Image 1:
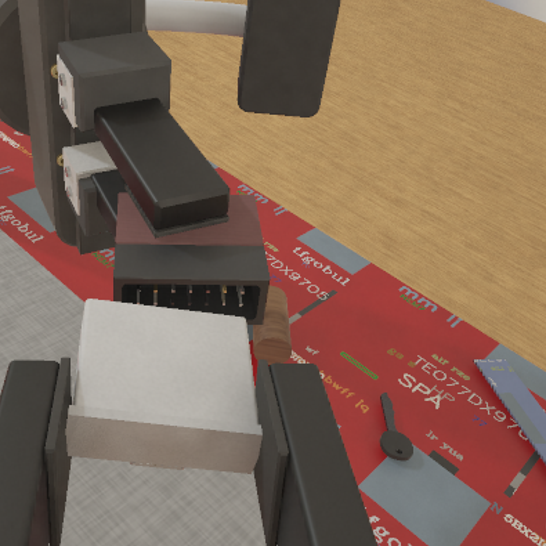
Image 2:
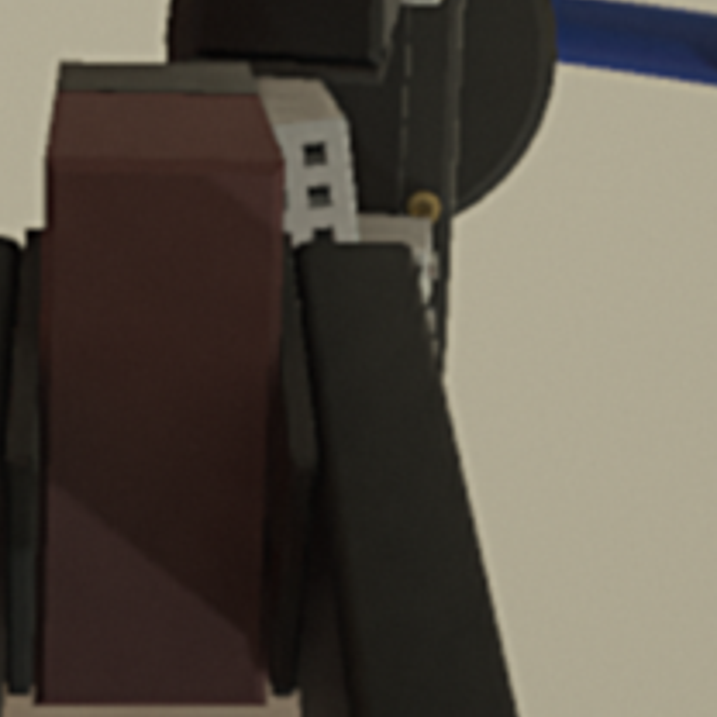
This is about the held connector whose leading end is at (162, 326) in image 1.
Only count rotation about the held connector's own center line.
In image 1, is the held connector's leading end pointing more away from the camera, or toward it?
away
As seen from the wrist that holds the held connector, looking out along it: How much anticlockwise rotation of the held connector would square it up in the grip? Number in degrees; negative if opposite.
8
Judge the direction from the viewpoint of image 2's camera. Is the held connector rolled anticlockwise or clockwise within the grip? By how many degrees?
anticlockwise, 8°
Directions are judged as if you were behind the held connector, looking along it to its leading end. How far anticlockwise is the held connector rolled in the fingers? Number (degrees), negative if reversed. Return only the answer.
-8
